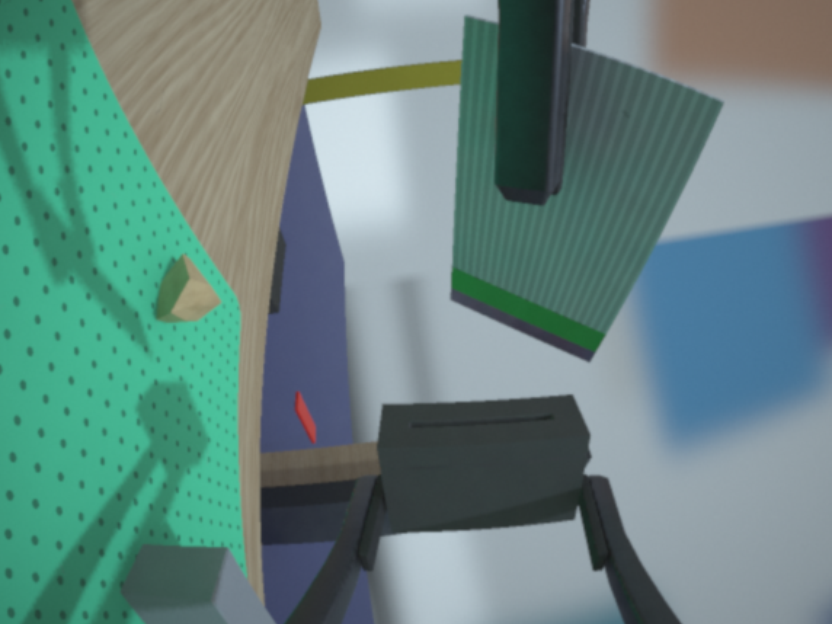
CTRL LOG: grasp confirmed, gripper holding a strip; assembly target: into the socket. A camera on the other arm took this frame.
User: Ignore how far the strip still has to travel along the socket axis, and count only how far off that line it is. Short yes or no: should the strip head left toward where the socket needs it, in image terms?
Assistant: Yes
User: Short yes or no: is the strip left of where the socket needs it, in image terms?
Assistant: No
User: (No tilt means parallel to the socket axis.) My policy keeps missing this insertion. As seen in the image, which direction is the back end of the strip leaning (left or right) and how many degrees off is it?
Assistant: Right, 5.4 degrees
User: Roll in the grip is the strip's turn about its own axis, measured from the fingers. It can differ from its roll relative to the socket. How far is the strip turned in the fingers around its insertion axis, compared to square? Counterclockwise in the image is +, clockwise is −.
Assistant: -4.0°
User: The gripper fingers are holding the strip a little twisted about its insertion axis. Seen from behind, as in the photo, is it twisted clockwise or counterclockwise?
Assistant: Clockwise
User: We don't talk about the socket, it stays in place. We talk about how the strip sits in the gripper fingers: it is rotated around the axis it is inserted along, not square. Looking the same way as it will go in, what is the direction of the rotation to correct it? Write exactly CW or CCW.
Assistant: CCW
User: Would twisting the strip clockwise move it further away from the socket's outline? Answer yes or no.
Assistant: Yes
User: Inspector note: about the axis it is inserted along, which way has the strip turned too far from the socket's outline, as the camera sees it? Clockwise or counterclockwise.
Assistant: clockwise
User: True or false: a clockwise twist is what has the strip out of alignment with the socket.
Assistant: True
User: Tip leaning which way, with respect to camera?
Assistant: Away from the camera.
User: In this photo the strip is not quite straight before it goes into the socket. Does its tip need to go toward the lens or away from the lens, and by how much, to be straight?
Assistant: Toward the lens, 31.9°
